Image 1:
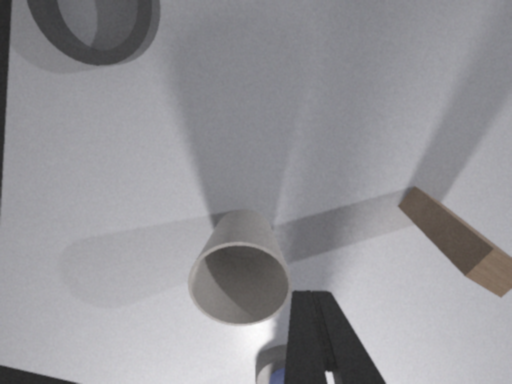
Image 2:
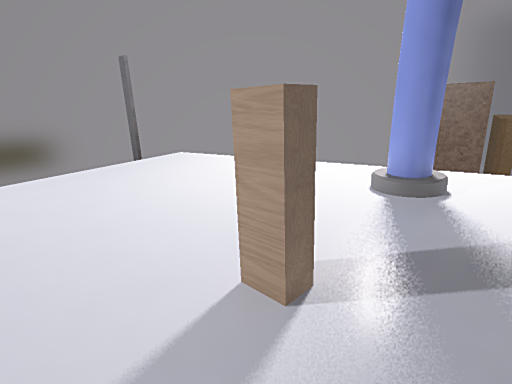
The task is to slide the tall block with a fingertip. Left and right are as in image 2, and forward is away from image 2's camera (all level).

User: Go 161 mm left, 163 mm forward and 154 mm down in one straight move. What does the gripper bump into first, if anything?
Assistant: Nothing
